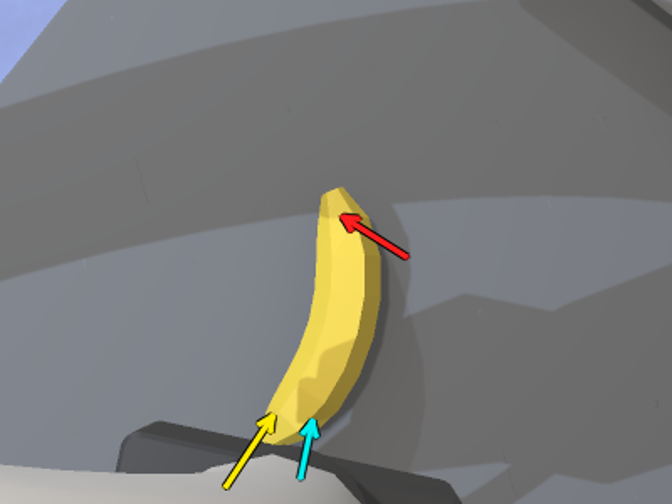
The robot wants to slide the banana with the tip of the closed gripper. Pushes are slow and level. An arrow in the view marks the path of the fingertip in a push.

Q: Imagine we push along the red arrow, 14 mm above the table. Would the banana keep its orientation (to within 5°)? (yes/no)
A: no
